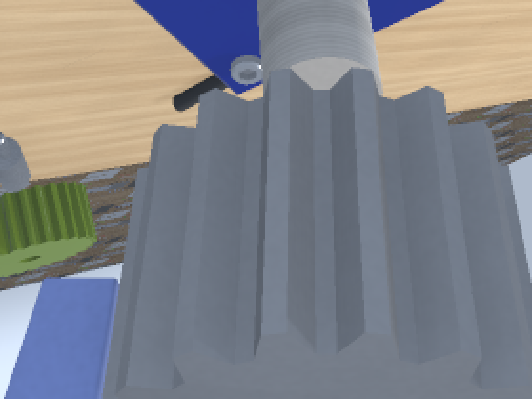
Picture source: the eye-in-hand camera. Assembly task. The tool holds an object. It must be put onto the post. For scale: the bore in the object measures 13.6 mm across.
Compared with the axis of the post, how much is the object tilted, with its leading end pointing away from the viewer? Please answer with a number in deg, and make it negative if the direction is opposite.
4
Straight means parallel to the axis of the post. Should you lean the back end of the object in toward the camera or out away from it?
away
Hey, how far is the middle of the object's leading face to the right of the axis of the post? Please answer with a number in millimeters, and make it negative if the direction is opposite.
-1.2
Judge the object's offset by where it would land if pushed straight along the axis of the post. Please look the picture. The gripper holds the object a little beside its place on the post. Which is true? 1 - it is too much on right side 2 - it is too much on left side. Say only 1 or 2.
2
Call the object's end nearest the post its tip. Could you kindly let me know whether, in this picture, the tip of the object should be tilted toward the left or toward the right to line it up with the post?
The tip should be tilted toward the left.
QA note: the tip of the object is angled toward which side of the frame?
Right
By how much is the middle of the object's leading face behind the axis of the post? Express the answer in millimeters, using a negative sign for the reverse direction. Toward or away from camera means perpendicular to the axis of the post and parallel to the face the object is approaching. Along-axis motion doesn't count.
-2.0
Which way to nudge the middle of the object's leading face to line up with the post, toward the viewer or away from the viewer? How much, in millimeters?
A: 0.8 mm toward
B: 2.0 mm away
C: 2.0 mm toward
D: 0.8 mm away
B
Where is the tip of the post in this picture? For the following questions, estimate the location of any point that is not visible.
(323, 96)
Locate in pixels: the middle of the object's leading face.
(322, 196)
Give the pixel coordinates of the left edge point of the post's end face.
(264, 103)
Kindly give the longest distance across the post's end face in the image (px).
119
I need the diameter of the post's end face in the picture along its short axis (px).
75
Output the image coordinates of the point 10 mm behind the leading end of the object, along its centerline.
(324, 294)
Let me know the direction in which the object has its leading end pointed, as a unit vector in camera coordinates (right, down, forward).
[0.01, -0.63, 0.77]
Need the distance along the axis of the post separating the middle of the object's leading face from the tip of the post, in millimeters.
12.9
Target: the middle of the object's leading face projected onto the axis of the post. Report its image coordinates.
(336, 206)
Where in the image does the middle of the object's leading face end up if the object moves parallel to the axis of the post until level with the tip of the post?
(310, 85)
